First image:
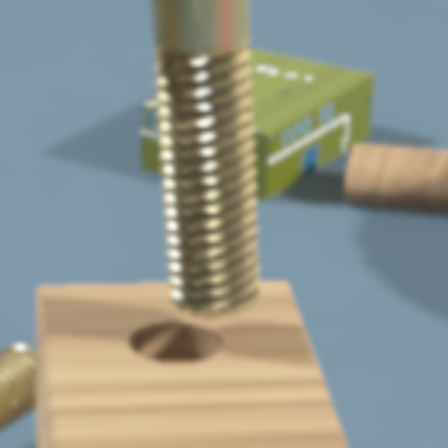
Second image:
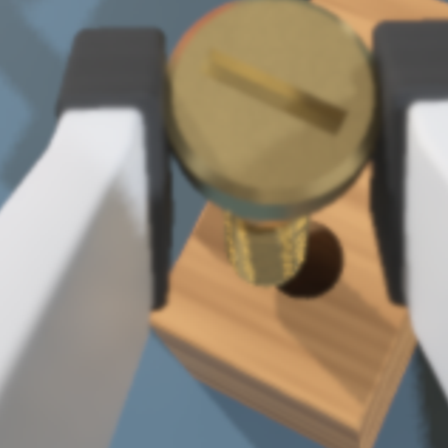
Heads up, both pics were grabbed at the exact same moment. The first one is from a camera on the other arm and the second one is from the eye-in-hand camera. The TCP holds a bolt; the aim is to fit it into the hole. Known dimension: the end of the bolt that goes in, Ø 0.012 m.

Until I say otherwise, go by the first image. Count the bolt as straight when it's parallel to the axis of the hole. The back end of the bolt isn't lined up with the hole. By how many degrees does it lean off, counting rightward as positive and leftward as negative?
-5.2°
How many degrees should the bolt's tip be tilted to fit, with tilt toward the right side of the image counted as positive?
-5.2°
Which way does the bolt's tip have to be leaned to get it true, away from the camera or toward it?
Toward
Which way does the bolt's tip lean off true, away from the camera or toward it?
Away
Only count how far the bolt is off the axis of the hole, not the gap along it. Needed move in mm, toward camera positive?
2.8 mm
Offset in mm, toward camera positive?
-2.8 mm
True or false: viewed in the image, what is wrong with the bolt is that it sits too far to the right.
True
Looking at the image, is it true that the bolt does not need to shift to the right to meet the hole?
Yes
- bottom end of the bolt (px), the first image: (214, 298)
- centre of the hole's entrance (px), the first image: (175, 342)
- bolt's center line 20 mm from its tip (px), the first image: (207, 155)
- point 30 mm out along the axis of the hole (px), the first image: (183, 122)
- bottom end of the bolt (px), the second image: (264, 248)
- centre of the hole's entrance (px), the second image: (304, 259)
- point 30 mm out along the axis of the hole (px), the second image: (291, 202)
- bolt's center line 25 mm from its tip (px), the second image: (267, 203)
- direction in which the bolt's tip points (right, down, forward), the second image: [0.04, 0.44, 0.90]
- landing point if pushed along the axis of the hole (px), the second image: (267, 256)
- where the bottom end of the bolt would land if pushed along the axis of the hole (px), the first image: (213, 334)
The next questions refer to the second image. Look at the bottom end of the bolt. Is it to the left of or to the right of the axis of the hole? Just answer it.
left
